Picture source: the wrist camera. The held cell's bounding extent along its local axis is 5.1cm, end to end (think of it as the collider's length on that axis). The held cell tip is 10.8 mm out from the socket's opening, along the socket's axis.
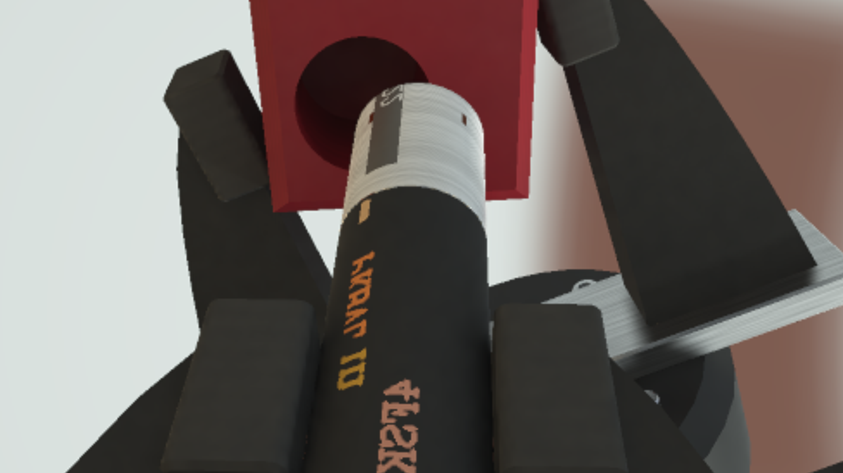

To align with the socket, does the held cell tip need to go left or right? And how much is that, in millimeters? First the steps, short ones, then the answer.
Tip at (419, 138), socket at (364, 107)
Gap along the axis ≈ 10.8 mm
Pushed straight in, it lands at (411, 109)
Its miss has a component of 44.9 px right
Scale that way ≈ 8.17 px/mm
Offset = 44.9 / 8.17 = 5.5 mm
Answer: left, 5.5 mm

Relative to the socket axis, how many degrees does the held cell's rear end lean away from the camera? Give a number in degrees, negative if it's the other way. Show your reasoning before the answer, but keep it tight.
If it were straight, the held cell would be seen about 19° from end-on
It's seen about 33° from end-on
Its rear end leans 33 - 19 = 14° farther from the camera, so its tip points closer to the camera
Answer: 14

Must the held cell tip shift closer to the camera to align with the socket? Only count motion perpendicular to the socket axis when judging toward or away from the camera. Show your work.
Tip at (419, 138), socket at (364, 107)
Gap along the axis ≈ 10.8 mm
Pushed straight in, it lands at (411, 109)
Its miss has a component of 13.0 px farther from the camera
Scale that way ≈ 8.04 px/mm
Offset = 13.0 / 8.04 = 1.6 mm
Answer: yes

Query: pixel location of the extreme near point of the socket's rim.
(347, 38)

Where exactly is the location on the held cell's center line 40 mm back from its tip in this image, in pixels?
(402, 423)

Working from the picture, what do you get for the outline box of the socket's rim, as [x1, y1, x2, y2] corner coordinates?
[294, 36, 432, 172]

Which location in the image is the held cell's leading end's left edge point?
(357, 146)

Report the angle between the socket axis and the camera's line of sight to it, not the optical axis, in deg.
17 deg

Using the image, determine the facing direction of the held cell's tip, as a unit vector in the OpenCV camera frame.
[0.02, -0.70, 0.71]

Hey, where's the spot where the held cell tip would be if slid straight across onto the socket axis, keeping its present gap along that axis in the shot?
(368, 135)

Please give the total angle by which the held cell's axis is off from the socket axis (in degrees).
17 deg
